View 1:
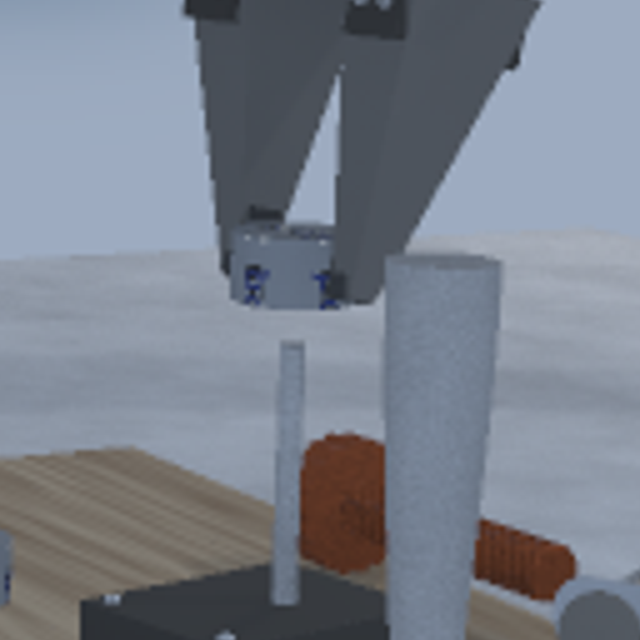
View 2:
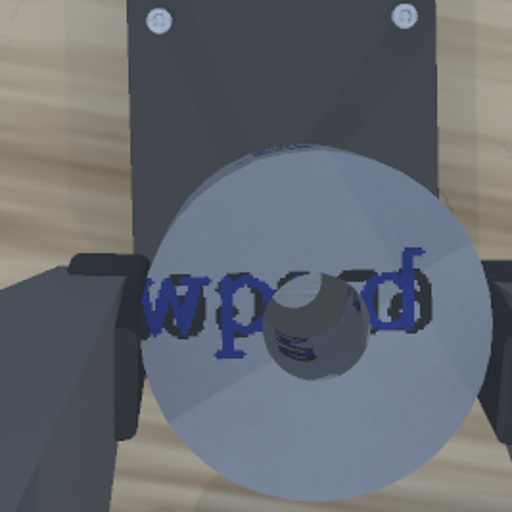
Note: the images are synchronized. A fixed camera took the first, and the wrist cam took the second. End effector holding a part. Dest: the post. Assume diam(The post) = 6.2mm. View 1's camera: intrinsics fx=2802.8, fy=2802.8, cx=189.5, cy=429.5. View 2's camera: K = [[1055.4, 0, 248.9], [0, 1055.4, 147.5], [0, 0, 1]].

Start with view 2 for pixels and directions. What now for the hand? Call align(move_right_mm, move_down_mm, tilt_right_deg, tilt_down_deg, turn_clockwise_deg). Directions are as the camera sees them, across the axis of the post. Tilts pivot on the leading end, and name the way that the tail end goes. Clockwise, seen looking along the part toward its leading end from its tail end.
align(-0.2, 0.5, 1, 0, 0)
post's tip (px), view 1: (292, 344)
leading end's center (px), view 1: (292, 300)
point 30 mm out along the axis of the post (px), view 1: (297, 219)
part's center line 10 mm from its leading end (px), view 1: (294, 258)
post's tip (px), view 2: (293, 280)
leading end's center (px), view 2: (302, 293)
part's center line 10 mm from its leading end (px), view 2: (310, 312)
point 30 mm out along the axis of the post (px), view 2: (319, 339)
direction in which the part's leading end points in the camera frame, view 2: [-0.02, -0.04, 1.00]
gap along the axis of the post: 11 mm
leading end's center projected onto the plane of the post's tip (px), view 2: (295, 275)
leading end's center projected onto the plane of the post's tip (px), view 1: (291, 344)
